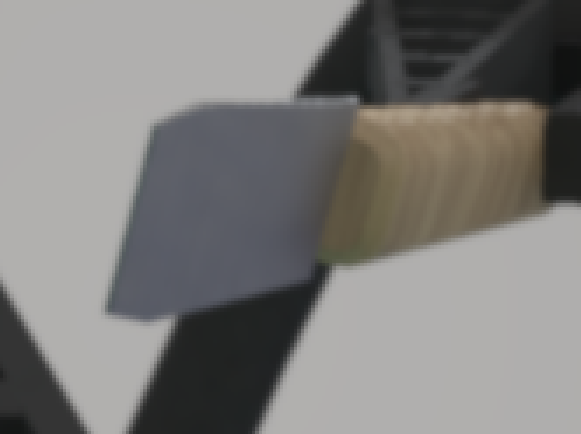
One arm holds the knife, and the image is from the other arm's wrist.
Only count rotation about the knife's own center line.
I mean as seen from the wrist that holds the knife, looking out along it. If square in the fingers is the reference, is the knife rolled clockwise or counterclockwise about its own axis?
counterclockwise
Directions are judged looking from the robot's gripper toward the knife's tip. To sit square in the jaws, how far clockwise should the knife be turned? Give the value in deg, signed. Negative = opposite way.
13
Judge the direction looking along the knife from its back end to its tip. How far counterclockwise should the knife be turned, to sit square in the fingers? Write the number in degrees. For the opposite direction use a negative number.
-13
